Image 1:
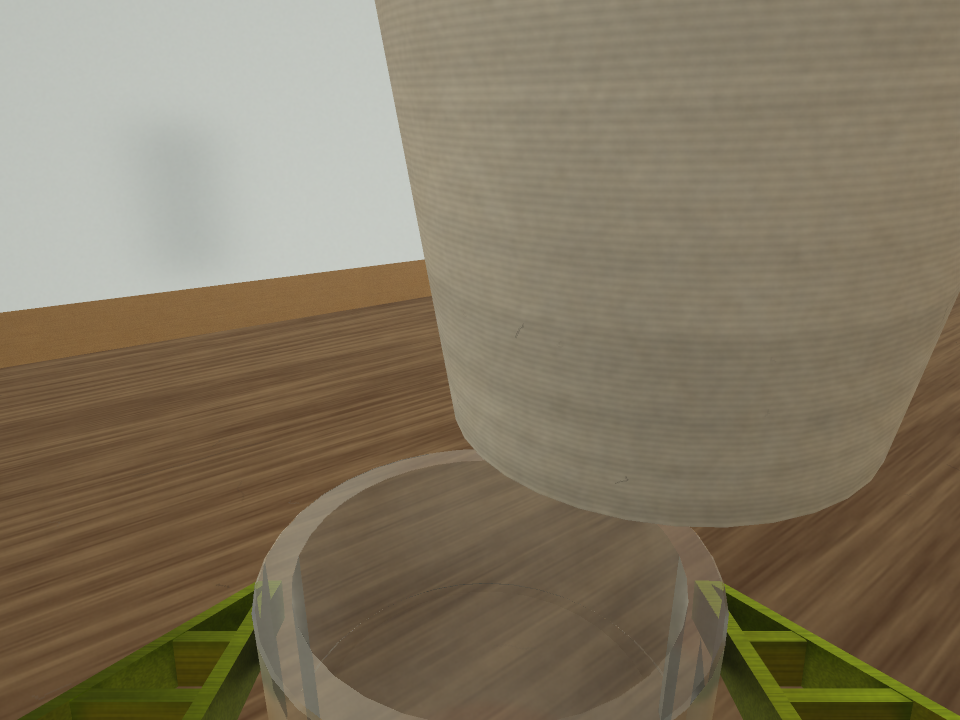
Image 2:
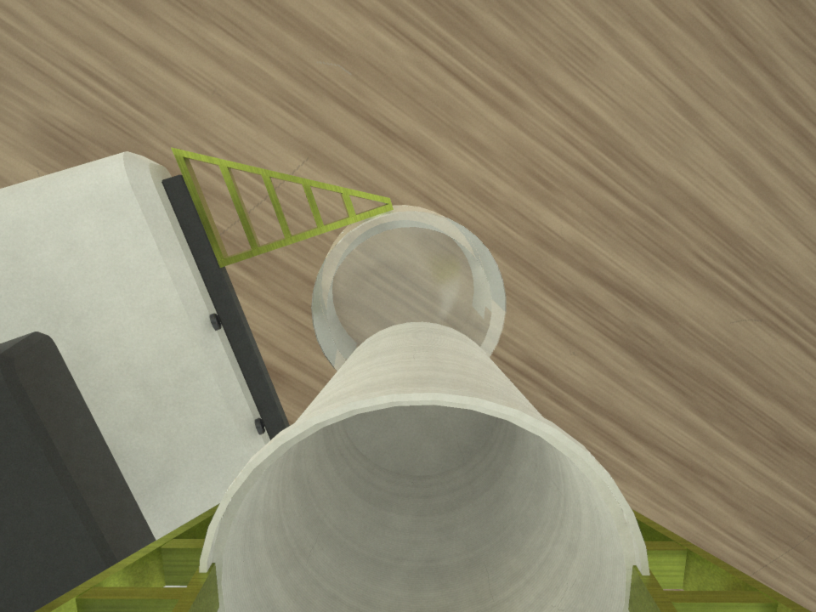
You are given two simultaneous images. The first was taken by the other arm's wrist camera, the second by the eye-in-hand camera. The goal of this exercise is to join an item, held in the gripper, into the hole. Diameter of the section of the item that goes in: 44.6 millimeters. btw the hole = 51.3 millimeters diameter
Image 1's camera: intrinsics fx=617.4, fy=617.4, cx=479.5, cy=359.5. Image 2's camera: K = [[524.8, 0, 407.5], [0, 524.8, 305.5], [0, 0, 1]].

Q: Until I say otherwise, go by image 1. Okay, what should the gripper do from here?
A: Swing the item's rear end 5 degrees away from the camera, pivoting on its tip. Move the item 18.7 mm left and 2.7 mm away from the camera. Then guide it straight in.
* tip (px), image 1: (653, 394)
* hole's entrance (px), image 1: (489, 555)
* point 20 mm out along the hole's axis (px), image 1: (489, 421)
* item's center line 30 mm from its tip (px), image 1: (677, 103)
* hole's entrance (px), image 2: (410, 310)
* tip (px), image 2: (418, 402)
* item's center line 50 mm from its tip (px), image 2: (421, 514)
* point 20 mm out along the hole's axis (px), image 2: (416, 328)
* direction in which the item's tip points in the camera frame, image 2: [0.01, -0.22, 0.98]
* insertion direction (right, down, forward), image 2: [-0.08, -0.23, 0.97]
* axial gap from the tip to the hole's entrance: 26.1 mm
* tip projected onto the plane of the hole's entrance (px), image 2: (410, 368)
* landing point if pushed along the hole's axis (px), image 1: (633, 583)
